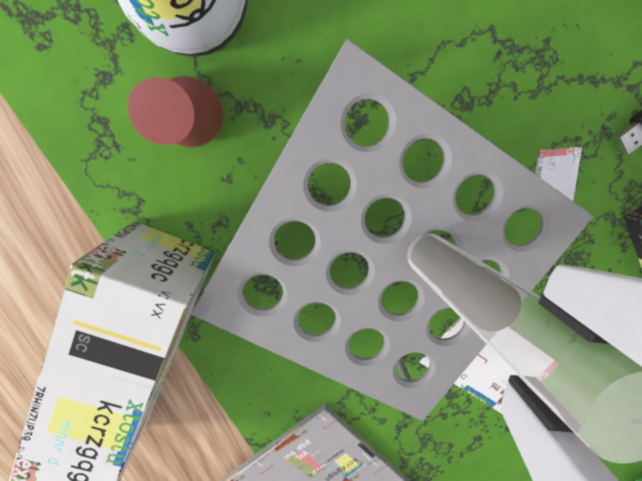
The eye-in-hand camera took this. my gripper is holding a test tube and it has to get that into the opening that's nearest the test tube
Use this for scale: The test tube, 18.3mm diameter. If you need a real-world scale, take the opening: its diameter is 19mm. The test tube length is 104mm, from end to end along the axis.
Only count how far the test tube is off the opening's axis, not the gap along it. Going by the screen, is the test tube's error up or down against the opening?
The error is up on the screen.

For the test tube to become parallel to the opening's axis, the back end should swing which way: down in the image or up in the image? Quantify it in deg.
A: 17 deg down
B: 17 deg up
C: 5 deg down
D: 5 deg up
C

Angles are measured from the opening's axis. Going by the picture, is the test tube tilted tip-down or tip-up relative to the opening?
tip-down

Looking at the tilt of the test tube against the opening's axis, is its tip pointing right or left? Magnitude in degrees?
Right, 1 deg
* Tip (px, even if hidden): (427, 253)
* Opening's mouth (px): (438, 250)
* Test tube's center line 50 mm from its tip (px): (482, 296)
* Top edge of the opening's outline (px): (440, 231)
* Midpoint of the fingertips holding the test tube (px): (535, 340)
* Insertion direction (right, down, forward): [-0.08, -0.32, 0.94]
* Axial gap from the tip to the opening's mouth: 7.3 mm
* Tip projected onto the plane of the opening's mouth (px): (421, 247)
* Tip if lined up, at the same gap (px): (444, 256)
